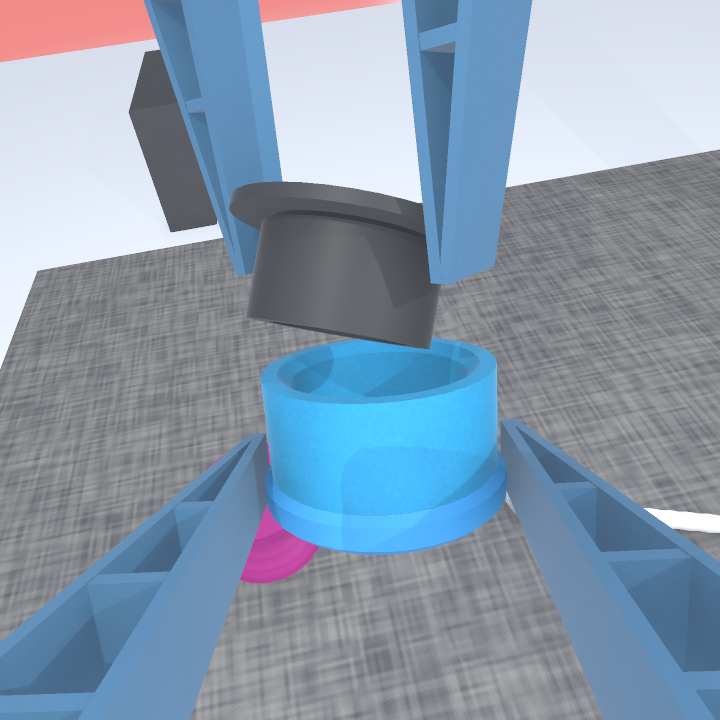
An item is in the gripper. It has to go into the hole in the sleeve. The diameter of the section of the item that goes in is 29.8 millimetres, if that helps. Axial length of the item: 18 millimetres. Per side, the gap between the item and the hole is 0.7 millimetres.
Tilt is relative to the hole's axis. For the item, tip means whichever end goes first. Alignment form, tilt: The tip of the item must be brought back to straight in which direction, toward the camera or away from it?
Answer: The tip must be brought back 15° away from the camera.
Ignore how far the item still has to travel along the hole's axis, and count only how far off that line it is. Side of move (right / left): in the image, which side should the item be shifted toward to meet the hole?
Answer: Right
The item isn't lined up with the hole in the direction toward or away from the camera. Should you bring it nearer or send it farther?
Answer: Farther
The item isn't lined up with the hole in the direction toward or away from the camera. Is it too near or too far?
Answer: Too near
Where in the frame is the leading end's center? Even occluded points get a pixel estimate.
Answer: [338, 333]
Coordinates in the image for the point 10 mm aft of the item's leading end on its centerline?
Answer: [349, 272]
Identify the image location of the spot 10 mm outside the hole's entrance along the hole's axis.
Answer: [373, 307]
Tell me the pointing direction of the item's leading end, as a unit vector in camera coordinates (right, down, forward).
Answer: [-0.17, 0.99, 0.01]
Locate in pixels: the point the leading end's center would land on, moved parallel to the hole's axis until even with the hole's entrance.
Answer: [342, 377]
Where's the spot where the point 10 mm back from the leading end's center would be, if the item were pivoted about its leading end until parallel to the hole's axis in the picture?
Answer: [333, 271]
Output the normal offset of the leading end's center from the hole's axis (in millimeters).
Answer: 9.1
